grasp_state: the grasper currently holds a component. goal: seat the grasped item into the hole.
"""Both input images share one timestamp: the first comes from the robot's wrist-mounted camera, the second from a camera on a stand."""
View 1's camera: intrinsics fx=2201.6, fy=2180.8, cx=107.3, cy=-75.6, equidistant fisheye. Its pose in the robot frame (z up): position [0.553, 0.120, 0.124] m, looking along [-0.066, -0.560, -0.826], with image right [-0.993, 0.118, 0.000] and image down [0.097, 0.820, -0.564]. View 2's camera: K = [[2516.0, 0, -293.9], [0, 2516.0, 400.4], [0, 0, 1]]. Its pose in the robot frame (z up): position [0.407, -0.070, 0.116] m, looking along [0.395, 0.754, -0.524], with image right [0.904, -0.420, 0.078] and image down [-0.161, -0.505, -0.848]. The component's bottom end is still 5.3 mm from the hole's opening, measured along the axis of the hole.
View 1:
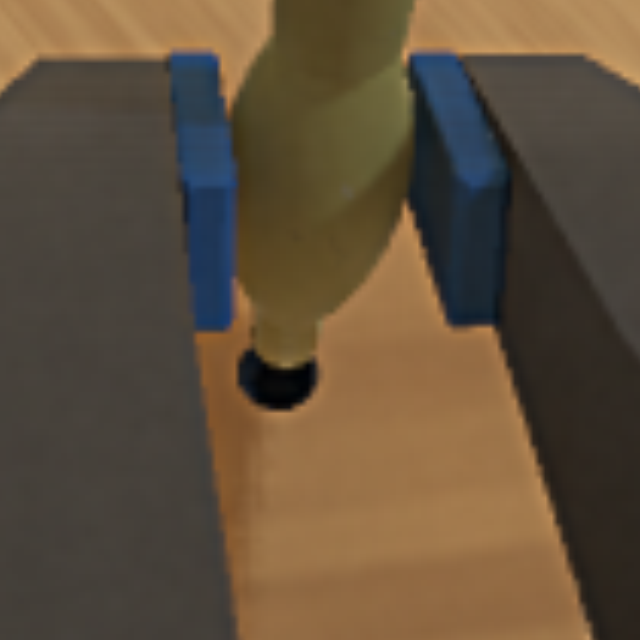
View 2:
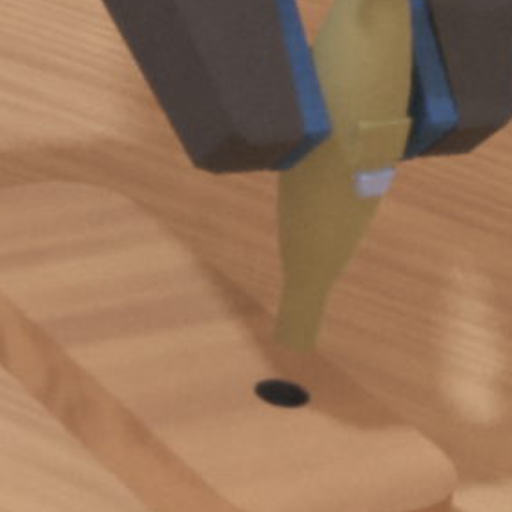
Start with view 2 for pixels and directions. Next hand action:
It's lined up and straight, so guide it straight in.
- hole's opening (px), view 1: [278, 373]
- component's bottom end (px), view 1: [284, 337]
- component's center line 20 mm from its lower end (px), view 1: [314, 170]
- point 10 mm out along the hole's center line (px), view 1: [290, 302]
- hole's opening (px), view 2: [281, 393]
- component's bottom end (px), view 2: [294, 340]
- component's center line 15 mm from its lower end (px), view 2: [330, 182]
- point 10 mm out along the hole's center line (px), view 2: [305, 292]
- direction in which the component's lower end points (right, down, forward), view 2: [-0.08, 0.85, 0.52]
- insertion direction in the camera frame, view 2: [-0.08, 0.85, 0.52]
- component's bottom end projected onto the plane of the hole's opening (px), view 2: [281, 393]
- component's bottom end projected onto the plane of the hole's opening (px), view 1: [278, 373]
